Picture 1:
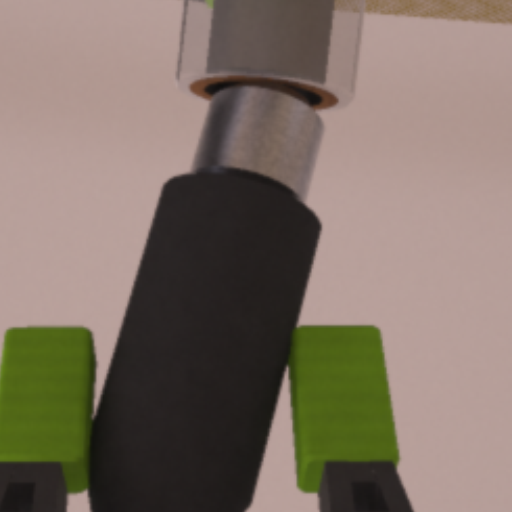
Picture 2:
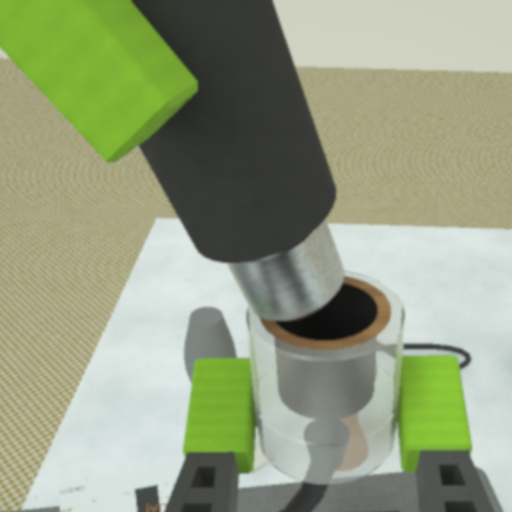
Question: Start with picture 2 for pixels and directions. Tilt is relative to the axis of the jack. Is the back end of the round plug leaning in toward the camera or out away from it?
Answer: toward
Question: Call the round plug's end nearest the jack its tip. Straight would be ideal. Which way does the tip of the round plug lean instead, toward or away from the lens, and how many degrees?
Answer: Away from the lens, 7°
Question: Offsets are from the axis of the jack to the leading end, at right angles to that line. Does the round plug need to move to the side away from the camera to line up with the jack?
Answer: No
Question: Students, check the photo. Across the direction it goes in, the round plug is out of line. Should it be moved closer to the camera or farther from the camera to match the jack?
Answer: Closer
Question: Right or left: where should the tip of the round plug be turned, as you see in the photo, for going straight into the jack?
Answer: left
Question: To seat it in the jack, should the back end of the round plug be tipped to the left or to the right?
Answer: right
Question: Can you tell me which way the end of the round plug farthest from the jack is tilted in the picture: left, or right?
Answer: Left
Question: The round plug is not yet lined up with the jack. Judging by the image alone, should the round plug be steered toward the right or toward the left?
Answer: Toward the right
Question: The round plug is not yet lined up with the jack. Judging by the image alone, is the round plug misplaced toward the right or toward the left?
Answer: Toward the left
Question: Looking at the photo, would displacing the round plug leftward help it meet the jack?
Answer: No
